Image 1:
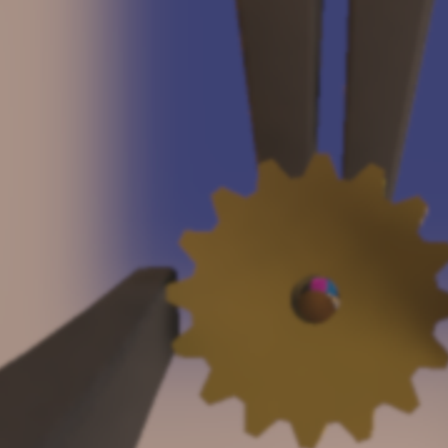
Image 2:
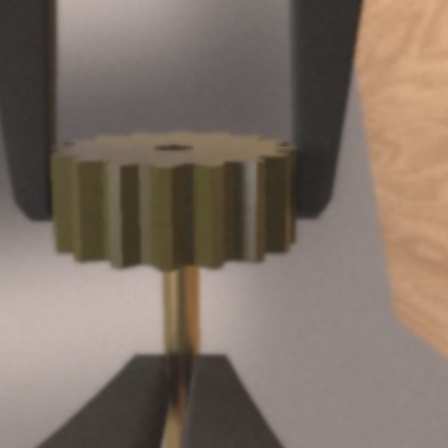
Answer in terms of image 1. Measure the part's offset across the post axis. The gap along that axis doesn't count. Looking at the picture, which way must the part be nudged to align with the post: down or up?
Down
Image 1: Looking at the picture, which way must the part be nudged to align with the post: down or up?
Down
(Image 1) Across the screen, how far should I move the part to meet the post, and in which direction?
0.8 mm to the left
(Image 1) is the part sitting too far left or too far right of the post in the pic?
too far right
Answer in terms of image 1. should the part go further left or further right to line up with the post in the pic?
further left
